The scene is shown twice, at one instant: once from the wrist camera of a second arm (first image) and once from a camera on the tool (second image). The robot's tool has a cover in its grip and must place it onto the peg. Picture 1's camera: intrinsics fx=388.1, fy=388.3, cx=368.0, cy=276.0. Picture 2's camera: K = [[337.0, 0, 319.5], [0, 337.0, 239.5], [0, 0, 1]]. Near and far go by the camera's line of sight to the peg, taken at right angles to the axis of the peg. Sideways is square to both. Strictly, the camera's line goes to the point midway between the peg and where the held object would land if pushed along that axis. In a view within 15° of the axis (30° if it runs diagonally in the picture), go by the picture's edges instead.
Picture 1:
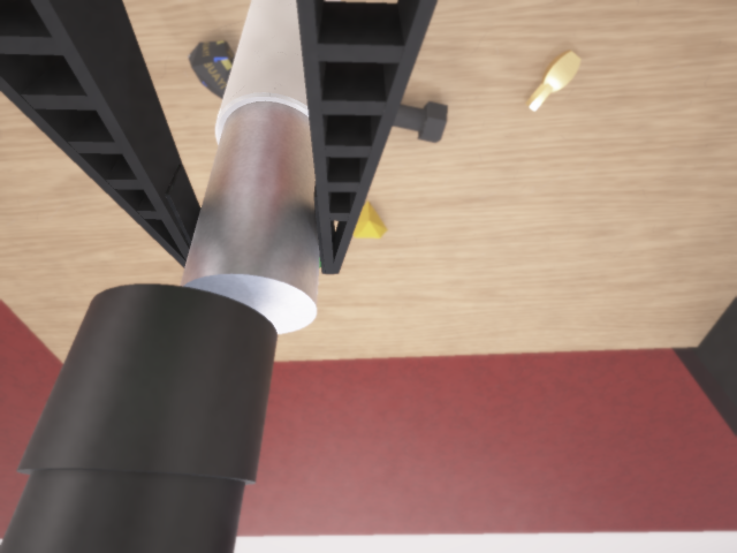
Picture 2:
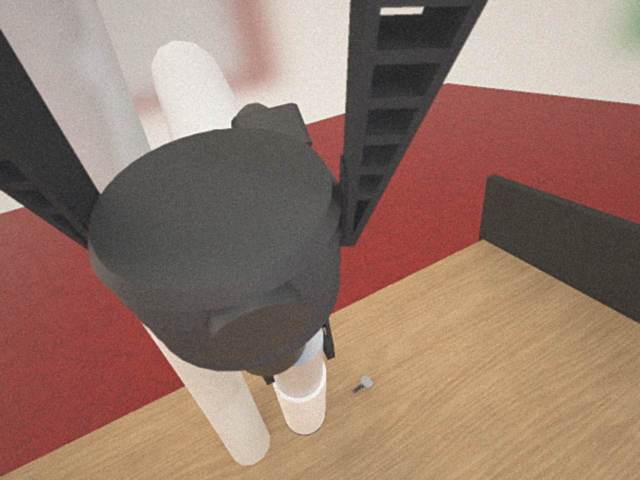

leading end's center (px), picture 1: (190, 325)
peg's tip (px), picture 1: (249, 308)
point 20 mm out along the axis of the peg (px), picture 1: (231, 418)
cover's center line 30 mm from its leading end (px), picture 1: (136, 520)
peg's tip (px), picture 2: (293, 336)
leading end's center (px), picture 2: (269, 337)
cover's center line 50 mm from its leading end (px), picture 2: (243, 267)
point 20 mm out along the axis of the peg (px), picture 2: (289, 313)
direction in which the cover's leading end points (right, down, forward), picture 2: [0.04, 0.64, 0.77]
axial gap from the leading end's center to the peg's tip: 4.1 mm
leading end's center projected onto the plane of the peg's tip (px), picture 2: (270, 341)
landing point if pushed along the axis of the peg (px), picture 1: (195, 305)

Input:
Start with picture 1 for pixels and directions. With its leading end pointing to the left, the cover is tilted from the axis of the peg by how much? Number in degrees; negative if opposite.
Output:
-2

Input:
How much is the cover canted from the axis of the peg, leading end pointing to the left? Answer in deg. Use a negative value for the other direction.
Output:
-2
